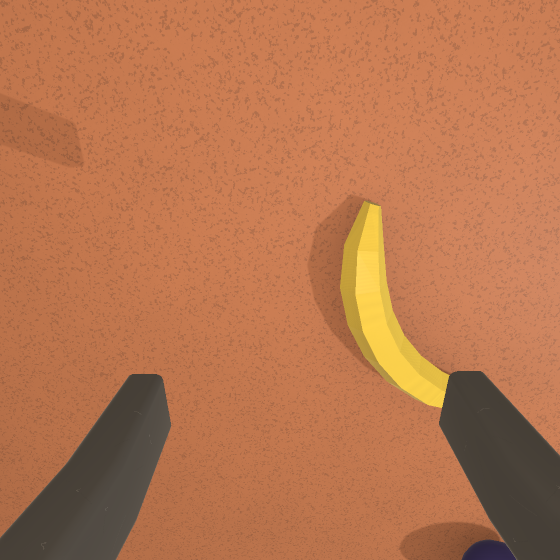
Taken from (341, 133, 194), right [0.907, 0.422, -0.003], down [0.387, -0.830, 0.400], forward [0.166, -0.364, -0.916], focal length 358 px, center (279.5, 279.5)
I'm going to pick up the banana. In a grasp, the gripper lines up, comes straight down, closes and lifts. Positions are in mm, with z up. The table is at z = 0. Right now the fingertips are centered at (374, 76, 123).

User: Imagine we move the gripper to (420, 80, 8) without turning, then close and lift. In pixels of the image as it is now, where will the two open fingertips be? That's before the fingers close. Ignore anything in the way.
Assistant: (306, 279) and (430, 278)

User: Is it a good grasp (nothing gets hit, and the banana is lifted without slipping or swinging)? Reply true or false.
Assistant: true

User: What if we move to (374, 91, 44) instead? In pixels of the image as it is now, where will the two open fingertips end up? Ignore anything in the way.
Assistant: (229, 252) and (387, 250)

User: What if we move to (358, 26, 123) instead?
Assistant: (64, 505) and (298, 504)

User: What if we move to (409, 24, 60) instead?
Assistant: (241, 409) and (386, 408)

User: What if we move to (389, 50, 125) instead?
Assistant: (188, 491) and (436, 490)
